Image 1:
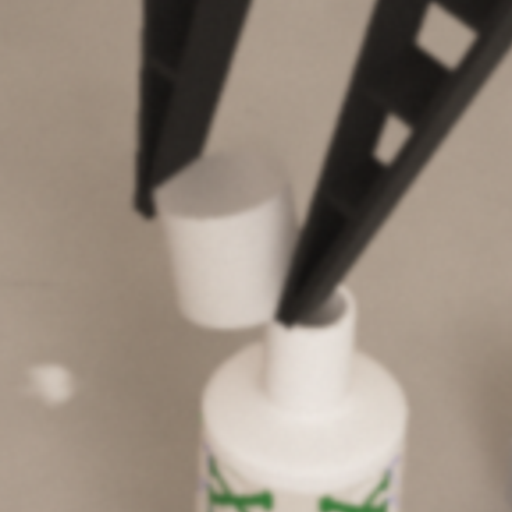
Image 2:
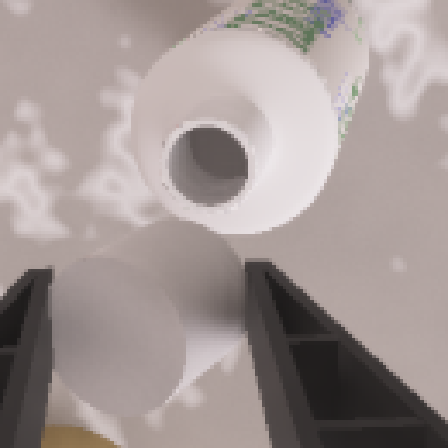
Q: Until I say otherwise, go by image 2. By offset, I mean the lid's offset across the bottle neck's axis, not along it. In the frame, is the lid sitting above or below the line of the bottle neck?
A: Below
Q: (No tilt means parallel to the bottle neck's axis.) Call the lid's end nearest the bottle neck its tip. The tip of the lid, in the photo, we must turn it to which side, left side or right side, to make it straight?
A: left
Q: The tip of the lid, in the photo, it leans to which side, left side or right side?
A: right
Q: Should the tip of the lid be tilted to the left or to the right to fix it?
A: The tip should be tilted to the left.
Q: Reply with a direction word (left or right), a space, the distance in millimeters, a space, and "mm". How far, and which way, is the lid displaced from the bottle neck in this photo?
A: left 1.3 mm
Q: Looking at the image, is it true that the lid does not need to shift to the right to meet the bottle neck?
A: No
